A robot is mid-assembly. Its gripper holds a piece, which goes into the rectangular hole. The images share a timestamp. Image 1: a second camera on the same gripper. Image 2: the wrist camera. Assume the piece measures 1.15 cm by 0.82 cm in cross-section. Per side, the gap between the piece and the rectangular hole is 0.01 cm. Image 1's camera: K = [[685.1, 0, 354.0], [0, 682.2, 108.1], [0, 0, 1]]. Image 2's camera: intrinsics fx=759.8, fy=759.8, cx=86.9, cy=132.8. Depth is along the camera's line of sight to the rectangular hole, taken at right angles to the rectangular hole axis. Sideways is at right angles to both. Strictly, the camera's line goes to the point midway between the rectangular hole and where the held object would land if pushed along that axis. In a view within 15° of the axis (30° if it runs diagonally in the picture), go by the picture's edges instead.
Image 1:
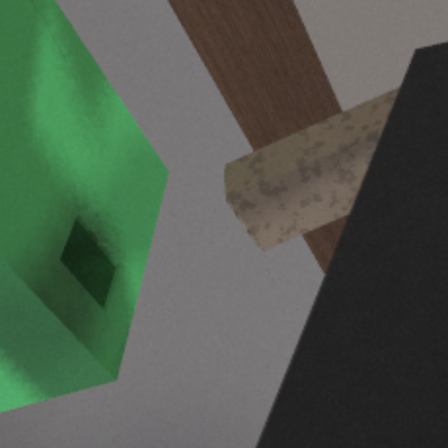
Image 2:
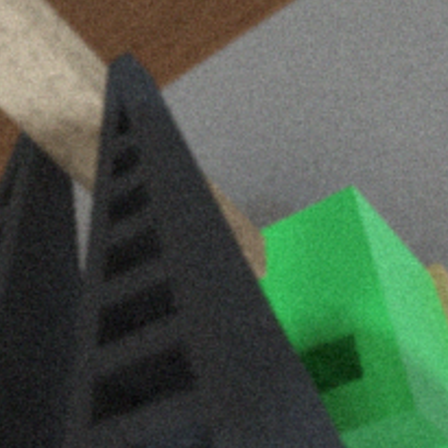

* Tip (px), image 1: (240, 209)
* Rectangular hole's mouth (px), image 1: (92, 263)
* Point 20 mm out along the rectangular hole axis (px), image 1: (213, 227)
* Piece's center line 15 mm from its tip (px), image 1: (332, 168)
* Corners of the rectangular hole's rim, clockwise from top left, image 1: (78, 217), (118, 266), (105, 309), (62, 259)
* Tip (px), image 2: (237, 275)
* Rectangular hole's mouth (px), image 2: (324, 365)
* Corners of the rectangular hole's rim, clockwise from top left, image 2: (289, 356), (351, 331), (362, 375), (296, 400)
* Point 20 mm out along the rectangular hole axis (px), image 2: (254, 300)
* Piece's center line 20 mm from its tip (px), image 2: (151, 187)
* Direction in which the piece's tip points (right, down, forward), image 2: [0.67, 0.69, 0.28]
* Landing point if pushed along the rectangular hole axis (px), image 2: (321, 354)
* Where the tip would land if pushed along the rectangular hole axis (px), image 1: (95, 252)
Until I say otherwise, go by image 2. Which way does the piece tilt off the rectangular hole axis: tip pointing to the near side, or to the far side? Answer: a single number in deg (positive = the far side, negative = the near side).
-8
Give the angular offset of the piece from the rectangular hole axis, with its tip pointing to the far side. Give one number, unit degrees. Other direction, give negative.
-8
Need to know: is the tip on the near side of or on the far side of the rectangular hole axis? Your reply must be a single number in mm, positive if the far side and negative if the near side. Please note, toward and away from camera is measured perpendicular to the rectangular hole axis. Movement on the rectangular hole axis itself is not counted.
1.8
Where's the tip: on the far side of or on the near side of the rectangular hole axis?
Far side
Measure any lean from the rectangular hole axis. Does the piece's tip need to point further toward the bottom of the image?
No
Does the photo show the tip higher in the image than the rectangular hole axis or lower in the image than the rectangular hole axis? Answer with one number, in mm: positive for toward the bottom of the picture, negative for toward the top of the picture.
-1.0
